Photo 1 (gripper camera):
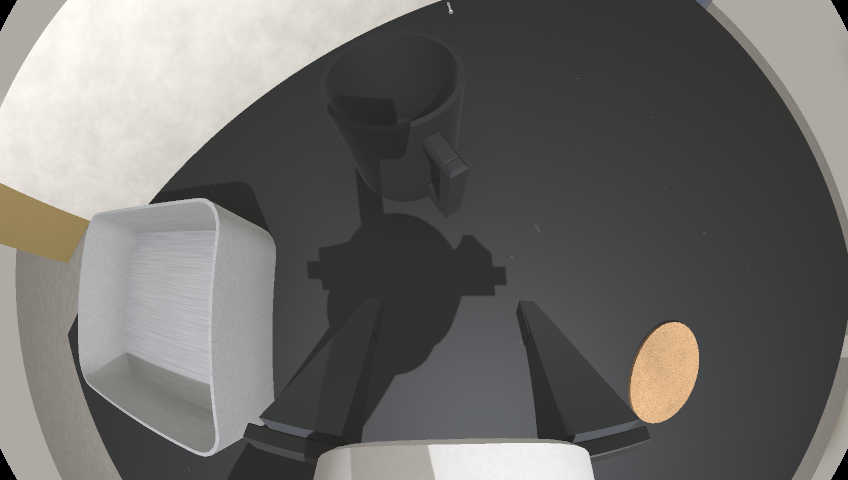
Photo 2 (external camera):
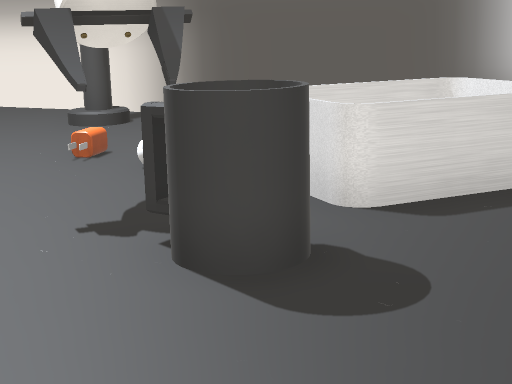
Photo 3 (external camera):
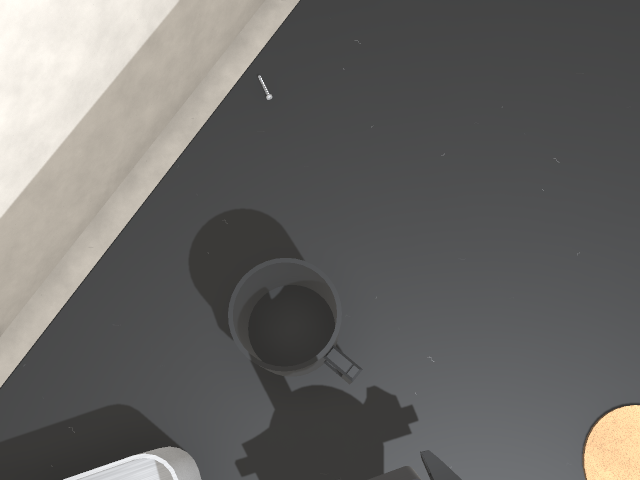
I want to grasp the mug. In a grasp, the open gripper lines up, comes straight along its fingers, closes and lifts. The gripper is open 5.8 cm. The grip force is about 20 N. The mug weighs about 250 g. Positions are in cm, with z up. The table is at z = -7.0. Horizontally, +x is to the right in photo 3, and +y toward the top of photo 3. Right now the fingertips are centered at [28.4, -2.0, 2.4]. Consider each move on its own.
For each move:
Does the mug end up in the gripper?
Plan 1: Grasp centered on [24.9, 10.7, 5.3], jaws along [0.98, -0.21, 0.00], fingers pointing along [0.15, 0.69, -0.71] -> No
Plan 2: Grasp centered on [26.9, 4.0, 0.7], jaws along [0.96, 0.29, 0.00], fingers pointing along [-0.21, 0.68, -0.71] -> No
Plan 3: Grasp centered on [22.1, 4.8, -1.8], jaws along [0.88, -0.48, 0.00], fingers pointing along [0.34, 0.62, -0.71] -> No
